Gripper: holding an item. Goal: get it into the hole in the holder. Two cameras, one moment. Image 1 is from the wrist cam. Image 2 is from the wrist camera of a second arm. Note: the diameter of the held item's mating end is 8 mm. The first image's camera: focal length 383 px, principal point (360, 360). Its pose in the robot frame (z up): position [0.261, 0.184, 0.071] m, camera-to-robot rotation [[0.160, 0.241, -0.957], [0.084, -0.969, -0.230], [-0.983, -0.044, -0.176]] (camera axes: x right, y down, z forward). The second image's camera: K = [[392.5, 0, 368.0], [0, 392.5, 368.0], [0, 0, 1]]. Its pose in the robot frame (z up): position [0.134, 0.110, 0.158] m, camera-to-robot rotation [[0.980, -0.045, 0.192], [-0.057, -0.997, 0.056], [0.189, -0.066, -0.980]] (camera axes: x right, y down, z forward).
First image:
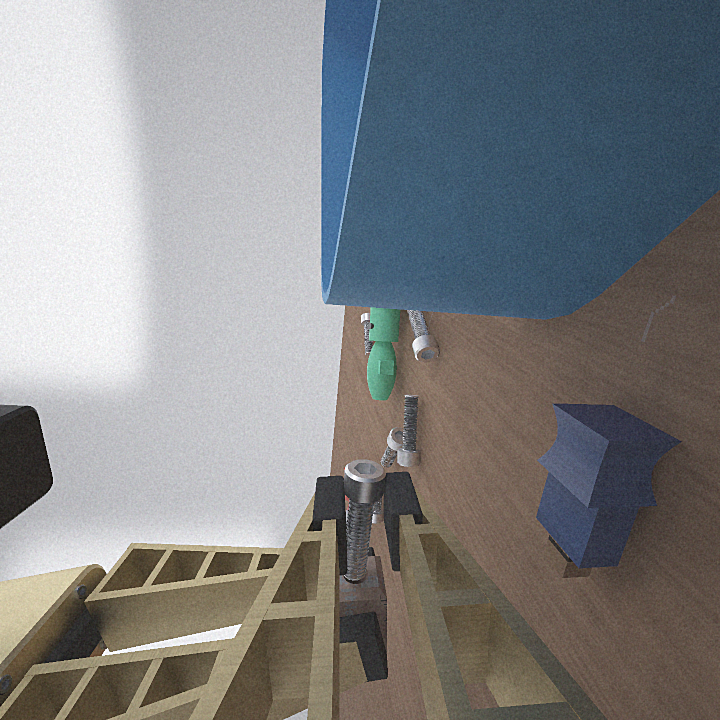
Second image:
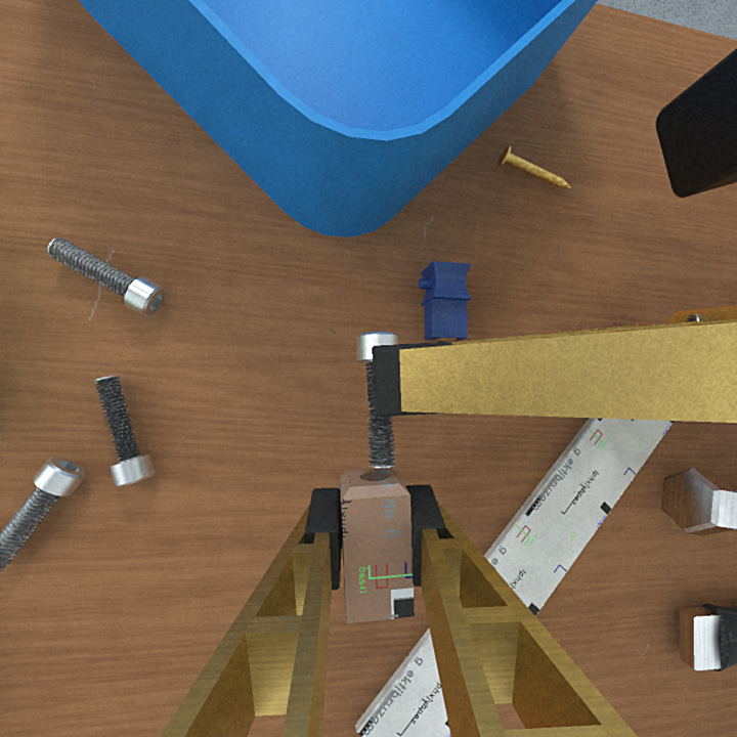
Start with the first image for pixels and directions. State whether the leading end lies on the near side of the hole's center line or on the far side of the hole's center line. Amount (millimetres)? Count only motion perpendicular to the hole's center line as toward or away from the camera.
near side, 2.2 mm
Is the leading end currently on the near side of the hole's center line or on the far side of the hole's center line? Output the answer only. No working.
near side
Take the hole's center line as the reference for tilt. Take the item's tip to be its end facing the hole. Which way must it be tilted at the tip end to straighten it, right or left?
right
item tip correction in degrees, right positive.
6.5
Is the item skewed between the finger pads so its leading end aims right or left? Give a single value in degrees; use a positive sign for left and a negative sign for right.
7.8
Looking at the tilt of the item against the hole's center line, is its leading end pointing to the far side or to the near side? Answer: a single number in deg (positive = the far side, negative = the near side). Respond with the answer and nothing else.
0.6
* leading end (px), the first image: (353, 571)
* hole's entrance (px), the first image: (355, 573)
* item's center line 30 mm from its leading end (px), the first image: (363, 490)
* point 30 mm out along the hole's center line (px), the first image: (354, 494)
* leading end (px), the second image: (382, 465)
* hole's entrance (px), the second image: (374, 476)
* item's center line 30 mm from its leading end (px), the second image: (378, 360)
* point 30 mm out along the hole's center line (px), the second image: (370, 371)
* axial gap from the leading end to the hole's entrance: 3.1 mm
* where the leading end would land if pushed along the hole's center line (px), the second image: (382, 476)
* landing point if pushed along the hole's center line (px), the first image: (353, 579)
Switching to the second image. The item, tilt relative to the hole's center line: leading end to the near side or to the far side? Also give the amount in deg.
near side, 6.5 deg
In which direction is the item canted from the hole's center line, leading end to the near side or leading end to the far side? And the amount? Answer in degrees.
near side, 6.5 deg
